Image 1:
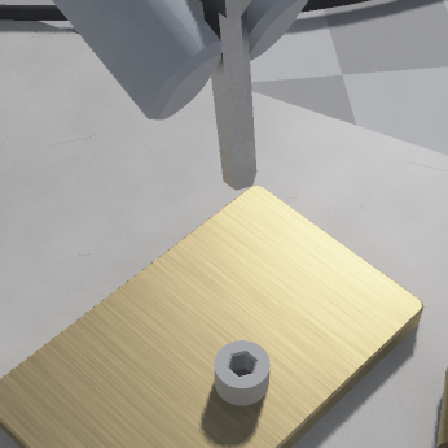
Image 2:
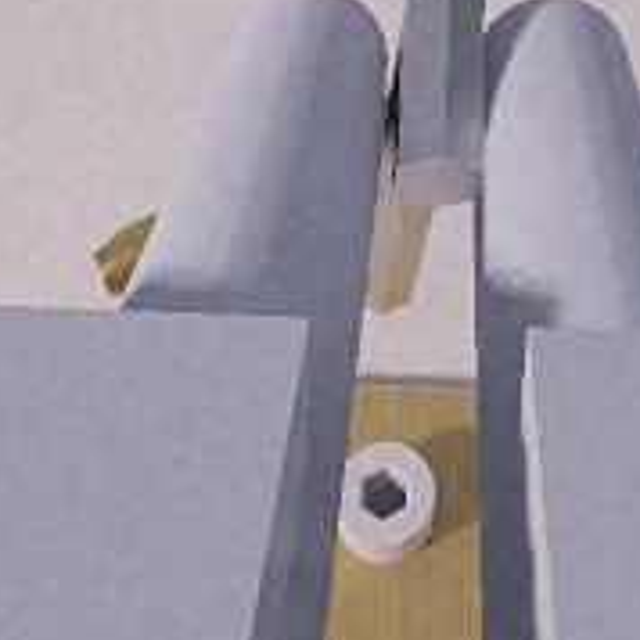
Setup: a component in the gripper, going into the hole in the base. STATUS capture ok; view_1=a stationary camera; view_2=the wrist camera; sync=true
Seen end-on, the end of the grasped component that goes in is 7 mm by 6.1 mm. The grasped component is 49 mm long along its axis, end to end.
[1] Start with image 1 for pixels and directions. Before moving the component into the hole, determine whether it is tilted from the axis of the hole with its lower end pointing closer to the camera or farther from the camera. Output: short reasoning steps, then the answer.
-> If it were straight, the component would be seen about 44° from end-on
It's seen about 39° from end-on
Its back end leans 44 - 39 = 5° closer to the camera, so its lower end points farther from the camera
Answer: Farther
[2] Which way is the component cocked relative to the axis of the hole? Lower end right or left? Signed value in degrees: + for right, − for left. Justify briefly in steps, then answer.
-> Lower end at (240, 178)
30 mm back along its center line: (230, 64)
If it were straight, that would be at (241, 53)
The difference has a component of 10.9 px left
At about 5.88 px/mm, that's 10.9 / 5.88 = 1.9 mm
Its back end leans asin(1.9 / 30) = 4° that way, so its lower end points right
Answer: 4
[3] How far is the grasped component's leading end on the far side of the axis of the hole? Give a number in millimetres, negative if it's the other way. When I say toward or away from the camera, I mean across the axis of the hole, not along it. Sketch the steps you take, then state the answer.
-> Image 1: lower end at (240, 178), hole at (242, 363)
Image 2: lower end at (382, 287), hole at (385, 491)
Let g be the gap along the axis, d the offset away from image 1's camera, and s the offset to the right in image 1
s ≈ -1.0 mm
In image 1 it looks 37.0 mm out along the axis: 0.53 g + 0.85 d = 37.0
In image 2 it looks 20.2 mm out along the axis: 0.32 g - 0.61 d + 0.73 s = 20.2
Solving: g = 67.8 mm, d = 1.3 mm
Answer: 1.3
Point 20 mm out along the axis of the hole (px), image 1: (242, 321)
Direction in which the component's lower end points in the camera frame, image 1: [0.06, 0.46, 0.88]
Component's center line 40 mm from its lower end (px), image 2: (433, 56)
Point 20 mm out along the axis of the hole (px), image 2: (385, 442)
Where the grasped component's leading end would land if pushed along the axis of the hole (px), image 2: (382, 502)
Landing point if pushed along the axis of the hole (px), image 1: (238, 359)
